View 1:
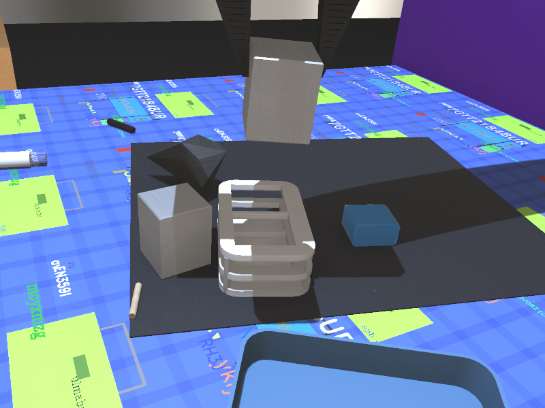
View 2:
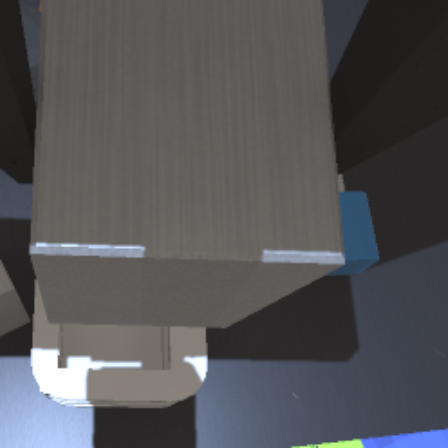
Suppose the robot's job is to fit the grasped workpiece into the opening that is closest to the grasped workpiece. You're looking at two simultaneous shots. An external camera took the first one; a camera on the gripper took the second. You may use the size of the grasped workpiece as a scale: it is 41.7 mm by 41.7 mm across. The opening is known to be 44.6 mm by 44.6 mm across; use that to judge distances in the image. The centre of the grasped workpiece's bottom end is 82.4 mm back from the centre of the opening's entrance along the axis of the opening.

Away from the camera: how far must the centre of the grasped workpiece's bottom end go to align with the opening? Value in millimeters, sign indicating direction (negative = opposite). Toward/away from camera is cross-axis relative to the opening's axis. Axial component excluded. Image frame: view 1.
3
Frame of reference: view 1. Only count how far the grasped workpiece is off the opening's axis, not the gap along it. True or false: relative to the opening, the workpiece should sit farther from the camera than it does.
True
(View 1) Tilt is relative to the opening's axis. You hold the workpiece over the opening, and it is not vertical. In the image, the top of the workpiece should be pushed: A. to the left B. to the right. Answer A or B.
A
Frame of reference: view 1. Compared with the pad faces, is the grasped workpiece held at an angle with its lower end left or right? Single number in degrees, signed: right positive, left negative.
-4
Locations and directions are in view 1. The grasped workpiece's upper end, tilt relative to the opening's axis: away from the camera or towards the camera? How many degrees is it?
3° towards
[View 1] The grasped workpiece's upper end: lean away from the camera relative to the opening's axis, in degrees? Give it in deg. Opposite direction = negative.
-3
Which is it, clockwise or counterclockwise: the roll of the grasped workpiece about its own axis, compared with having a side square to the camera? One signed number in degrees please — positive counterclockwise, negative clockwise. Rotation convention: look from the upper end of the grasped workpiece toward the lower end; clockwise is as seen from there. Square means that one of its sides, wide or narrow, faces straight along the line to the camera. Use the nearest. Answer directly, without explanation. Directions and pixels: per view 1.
9
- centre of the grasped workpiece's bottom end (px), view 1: (274, 128)
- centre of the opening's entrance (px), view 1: (263, 228)
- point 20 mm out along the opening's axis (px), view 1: (264, 205)
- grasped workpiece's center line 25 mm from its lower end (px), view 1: (279, 93)
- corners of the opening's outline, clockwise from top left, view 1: (232, 212), (288, 213), (296, 245), (234, 245)
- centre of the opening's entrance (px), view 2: (114, 314)
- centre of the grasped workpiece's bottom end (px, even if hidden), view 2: (137, 241)
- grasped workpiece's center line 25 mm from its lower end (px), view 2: (153, 199)
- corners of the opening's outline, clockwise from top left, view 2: (61, 261), (168, 263), (170, 370), (57, 368)
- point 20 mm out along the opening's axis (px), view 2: (117, 300)
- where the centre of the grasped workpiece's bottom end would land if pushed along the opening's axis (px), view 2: (119, 321)
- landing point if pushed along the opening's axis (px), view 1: (265, 230)
